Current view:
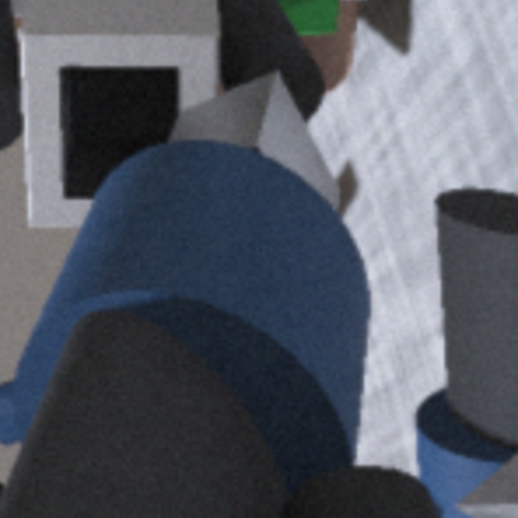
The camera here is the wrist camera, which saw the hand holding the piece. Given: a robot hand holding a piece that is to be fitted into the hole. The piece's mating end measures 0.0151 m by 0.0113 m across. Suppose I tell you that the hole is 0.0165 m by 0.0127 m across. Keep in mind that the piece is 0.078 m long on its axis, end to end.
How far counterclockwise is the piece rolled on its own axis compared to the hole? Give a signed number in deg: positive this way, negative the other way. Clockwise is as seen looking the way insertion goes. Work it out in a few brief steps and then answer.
Across its tip, its midline runs from (217, 165) to (307, 129)
Matched to the hole, that would run from (211, 142) to (312, 153)
So it's rolled about 30° counterclockwise
Answer: +30
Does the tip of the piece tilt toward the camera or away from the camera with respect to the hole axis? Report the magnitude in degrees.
away, 3 degrees
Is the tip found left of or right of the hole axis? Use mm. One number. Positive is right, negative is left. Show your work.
Tip at (262, 147), hole at (120, 135)
Gap along the axis ≈ 2.4 mm
Pushed straight in, it lands at (260, 136)
Its miss has a component of 140.5 px right
Scale that way ≈ 9.37 px/mm
Offset = 140.5 / 9.37 = 15.0 mm
Answer: +15.0
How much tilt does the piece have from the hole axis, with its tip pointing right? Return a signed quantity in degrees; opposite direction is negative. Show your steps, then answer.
Tip at (262, 147)
50 mm back along its center line: (177, 465)
If it were straight, that would be at (304, 491)
The difference has a component of 125.9 px left
At about 13.68 px/mm, that's 125.9 / 13.68 = 9.2 mm
Its rear end leans asin(9.2 / 50) = 11° that way, so its tip points right
Answer: +11
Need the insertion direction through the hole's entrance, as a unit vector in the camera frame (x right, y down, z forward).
[0.03, -0.53, 0.85]
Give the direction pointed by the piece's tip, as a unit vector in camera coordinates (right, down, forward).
[0.22, -0.49, 0.84]
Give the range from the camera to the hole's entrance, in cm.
13.6 cm
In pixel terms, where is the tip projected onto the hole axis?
(119, 146)
